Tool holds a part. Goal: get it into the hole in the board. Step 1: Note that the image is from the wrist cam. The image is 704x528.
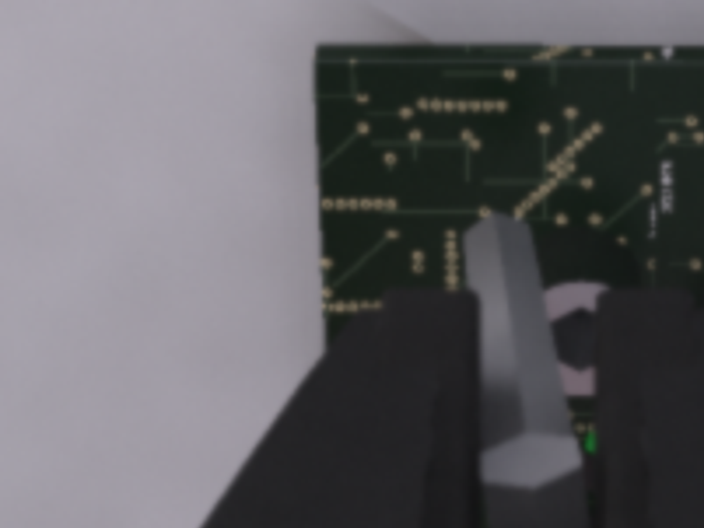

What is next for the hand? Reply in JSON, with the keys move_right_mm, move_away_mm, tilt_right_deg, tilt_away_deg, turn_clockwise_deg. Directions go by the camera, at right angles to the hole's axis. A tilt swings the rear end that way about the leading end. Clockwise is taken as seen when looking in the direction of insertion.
{"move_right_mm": 7.9, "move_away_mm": 12.4, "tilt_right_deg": -4, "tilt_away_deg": 14, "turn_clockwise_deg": 7}
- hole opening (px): (580, 339)
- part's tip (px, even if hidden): (498, 246)
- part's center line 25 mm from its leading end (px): (514, 355)
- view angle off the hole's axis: 36 degrees
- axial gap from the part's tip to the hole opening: 3.1 mm
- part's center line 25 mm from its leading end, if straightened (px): (490, 429)
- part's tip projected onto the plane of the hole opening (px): (499, 227)
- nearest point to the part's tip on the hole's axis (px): (581, 359)
